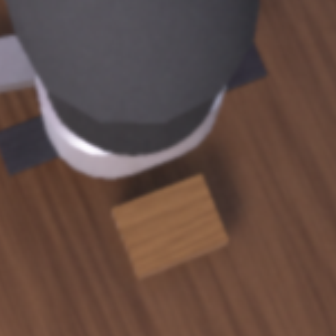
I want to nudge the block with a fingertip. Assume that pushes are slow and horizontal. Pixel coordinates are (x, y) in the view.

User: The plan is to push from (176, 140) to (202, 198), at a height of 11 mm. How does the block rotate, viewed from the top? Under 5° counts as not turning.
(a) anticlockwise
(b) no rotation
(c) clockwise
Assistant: c

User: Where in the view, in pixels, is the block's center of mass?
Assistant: (169, 227)

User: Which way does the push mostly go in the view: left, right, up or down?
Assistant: down
